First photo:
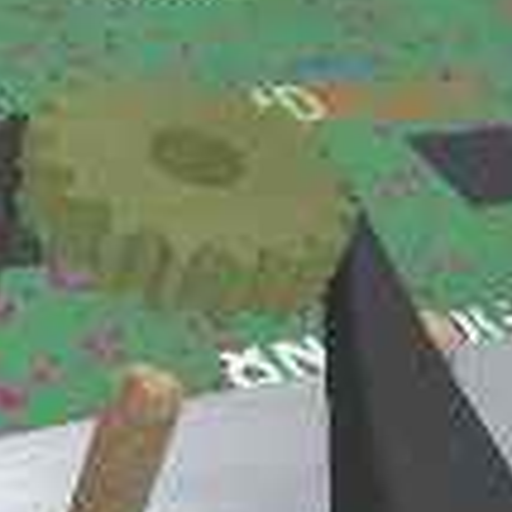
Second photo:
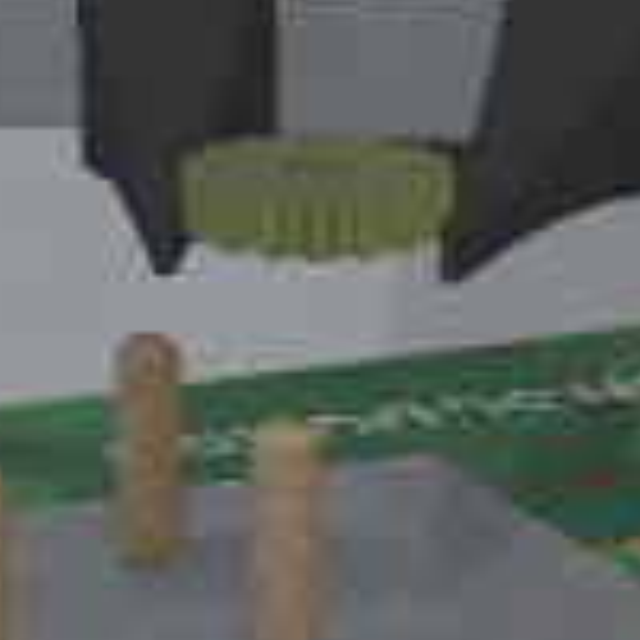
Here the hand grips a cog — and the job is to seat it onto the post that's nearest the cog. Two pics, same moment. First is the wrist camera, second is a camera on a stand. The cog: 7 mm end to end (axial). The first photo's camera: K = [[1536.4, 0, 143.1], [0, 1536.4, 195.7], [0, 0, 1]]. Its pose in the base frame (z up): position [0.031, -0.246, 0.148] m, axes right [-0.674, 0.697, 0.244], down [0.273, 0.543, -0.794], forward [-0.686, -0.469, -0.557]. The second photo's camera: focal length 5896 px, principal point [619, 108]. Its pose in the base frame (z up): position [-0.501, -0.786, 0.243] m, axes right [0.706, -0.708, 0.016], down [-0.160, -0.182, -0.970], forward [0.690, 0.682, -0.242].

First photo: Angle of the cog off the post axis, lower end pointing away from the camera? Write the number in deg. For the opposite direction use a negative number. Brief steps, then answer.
Lower end at [176, 219]
10 mm back along its center line: [205, 129]
If it were straight, that would be at [205, 130]
The difference has a component of 0.7 px away from the camera
At about 5.81 px/mm, that's 0.7 / 5.81 = 0.1 mm
Its back end leans asin(0.1 / 10) = 1° that way, so its lower end points towards the camera
Answer: -1

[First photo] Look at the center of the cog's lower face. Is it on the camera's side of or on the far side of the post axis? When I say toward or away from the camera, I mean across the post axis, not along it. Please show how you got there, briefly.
The first photo: lower end at [176, 219], post at [150, 382]
The second photo: lower end at [317, 226], post at [285, 425]
Let g be the gap along the axis, d the offset away from the first photo's camera, and s the offset to the right in the first photo
s ≈ -2.6 mm
In the first photo it looks 14.8 mm out along the axis: 0.76 g + 0.65 d + 0.01 s = 14.8
In the second photo it looks 22.5 mm out along the axis: 0.96 g - 0.28 d + 0.08 s = 22.5
Solving: g = 22.6 mm, d = -3.6 mm
Answer: camera's side

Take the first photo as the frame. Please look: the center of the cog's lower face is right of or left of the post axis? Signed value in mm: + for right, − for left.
-2.6

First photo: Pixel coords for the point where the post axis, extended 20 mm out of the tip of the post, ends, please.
[202, 228]

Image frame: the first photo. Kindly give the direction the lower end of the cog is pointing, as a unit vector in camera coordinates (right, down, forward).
[-0.25, 0.80, 0.55]

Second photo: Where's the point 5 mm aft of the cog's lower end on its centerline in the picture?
[317, 183]

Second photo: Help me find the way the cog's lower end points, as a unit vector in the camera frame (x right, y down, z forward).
[-0.01, 0.97, 0.25]

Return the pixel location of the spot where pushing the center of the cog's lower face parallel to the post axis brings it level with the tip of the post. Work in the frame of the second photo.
[316, 418]

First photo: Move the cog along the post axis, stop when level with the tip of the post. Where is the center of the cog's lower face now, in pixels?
[118, 397]

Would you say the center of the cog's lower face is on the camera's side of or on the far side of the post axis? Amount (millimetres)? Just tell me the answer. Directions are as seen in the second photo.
2.9 mm to the far side
